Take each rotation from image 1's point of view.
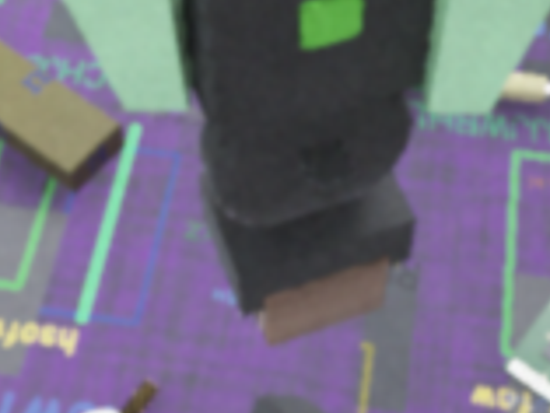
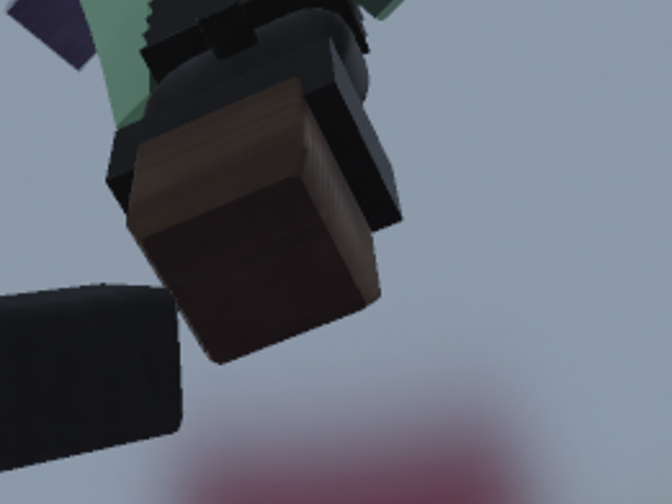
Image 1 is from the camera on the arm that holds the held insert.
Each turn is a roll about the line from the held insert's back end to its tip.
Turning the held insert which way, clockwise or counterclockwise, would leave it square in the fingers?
Clockwise
